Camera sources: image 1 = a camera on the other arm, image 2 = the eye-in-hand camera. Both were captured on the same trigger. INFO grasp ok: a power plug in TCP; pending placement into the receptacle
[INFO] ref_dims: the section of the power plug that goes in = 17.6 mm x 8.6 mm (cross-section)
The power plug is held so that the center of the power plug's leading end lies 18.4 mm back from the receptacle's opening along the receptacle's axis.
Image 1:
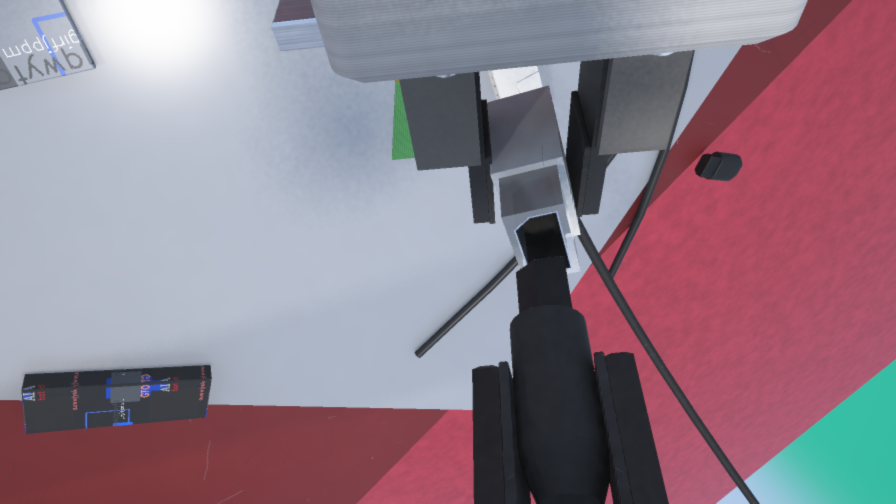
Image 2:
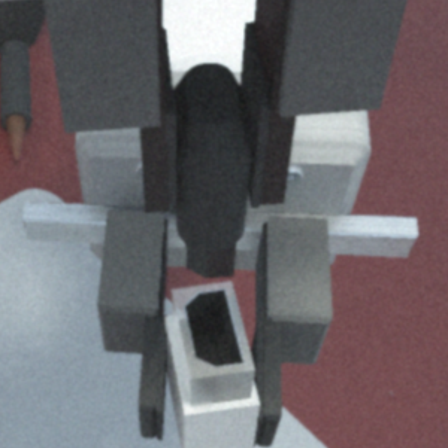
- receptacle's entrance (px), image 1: x=542, y=245
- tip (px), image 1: x=543, y=289
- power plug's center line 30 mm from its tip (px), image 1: x=563, y=448
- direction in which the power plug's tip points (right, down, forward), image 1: [0.03, -0.74, 0.67]
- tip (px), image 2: x=206, y=242
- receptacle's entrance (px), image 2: x=211, y=328
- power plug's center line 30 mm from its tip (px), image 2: x=209, y=132
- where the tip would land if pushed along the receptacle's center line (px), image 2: x=204, y=295
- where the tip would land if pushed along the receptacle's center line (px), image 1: x=535, y=219
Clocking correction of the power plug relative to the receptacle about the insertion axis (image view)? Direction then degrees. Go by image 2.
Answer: CCW 6 deg
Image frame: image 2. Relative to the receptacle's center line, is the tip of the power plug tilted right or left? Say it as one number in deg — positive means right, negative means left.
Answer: 0
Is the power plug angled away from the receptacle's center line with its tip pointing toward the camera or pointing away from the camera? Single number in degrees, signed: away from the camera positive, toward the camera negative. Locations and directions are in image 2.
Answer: 0
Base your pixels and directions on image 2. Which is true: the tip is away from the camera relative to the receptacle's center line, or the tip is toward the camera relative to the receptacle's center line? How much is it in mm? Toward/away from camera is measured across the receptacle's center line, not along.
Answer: away, 8 mm
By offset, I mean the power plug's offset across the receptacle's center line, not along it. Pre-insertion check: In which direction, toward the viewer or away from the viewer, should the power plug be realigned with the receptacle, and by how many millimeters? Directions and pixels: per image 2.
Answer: Toward the viewer, 8 mm
